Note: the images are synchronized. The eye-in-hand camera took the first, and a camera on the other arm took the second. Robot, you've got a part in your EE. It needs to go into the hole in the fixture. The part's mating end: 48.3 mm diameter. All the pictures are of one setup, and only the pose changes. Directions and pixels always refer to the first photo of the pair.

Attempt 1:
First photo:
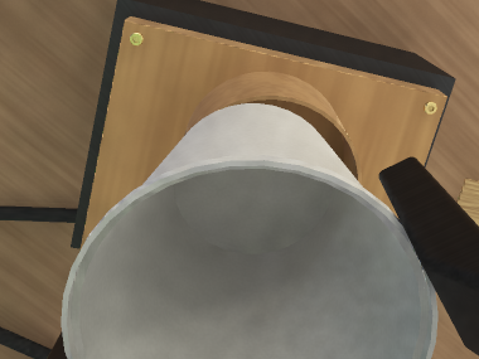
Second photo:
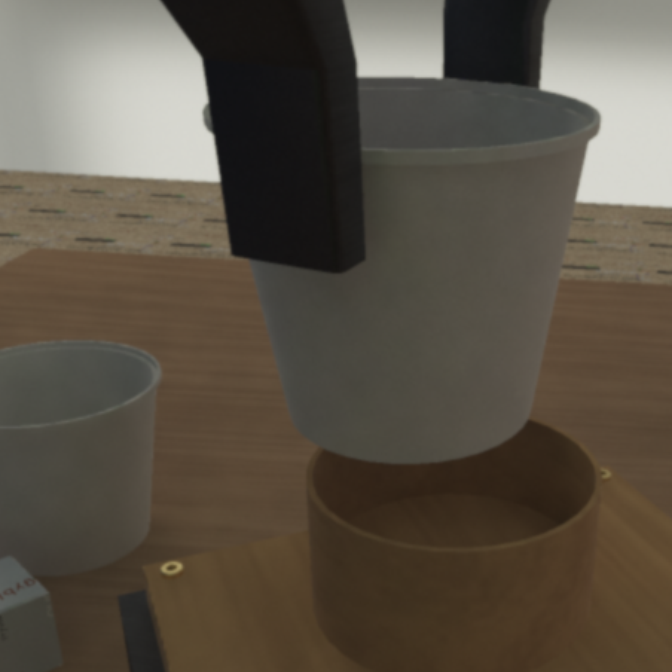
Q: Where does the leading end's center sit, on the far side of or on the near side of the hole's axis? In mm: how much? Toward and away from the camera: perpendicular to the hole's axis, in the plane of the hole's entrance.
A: 8 mm to the near side
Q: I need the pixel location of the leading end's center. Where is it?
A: [253, 182]

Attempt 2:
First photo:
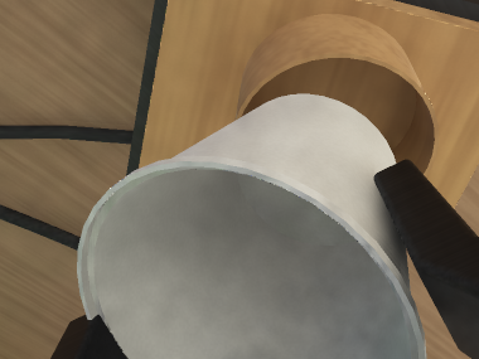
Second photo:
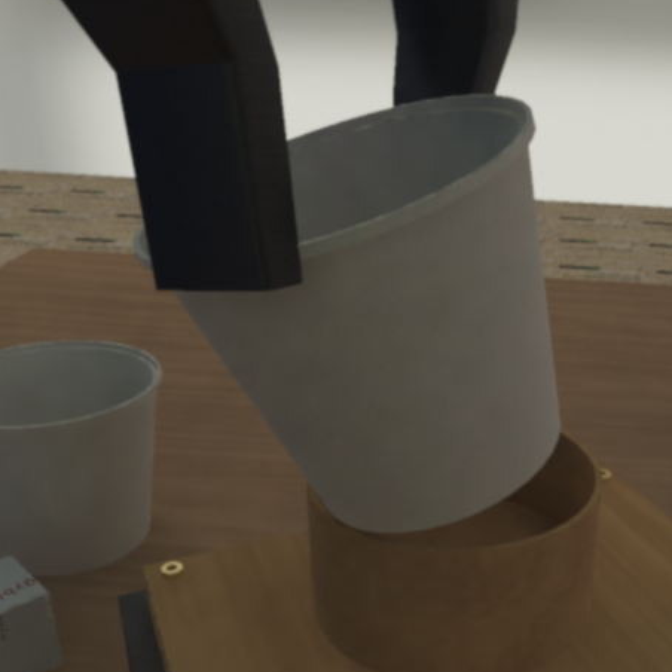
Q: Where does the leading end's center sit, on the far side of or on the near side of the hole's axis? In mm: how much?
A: 3 mm to the far side
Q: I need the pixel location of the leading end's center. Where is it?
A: [311, 173]
